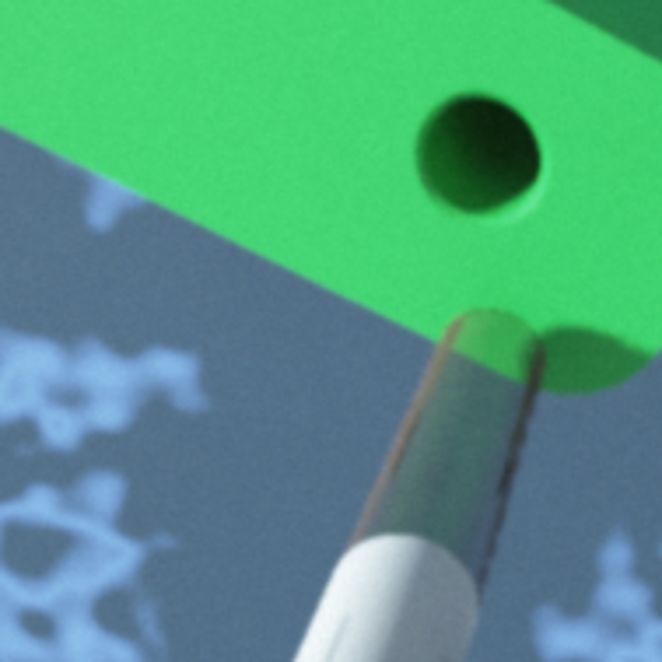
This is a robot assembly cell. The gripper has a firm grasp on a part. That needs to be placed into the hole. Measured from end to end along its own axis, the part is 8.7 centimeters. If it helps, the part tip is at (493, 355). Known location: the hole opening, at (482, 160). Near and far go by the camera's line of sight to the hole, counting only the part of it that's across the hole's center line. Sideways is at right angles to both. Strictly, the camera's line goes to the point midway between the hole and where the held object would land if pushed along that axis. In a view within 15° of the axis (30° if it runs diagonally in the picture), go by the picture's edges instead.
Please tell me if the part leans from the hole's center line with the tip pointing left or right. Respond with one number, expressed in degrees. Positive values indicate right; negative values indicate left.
-2

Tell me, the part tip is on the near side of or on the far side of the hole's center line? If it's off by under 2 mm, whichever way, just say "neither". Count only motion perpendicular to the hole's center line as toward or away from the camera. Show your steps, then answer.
Tip at (493, 355), hole at (482, 160)
Gap along the axis ≈ 3.9 mm
Pushed straight in, it lands at (499, 340)
Its miss has a component of 148.4 px to the far side
Scale that way ≈ 11.33 px/mm
Offset = 148.4 / 11.33 = 13.1 mm
Answer: Far side

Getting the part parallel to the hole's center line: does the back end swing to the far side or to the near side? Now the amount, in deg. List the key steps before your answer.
If it were straight, the part would be seen about 22° from end-on
It's seen about 22° from end-on
Its back end leans 22 - 22 = 0°
Answer: 0 degrees

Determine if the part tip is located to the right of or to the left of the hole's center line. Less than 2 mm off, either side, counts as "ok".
Right
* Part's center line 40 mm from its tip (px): (413, 577)
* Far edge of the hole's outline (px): (455, 211)
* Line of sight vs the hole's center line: 17 degrees
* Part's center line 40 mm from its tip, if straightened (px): (399, 566)
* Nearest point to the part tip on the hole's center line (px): (474, 171)
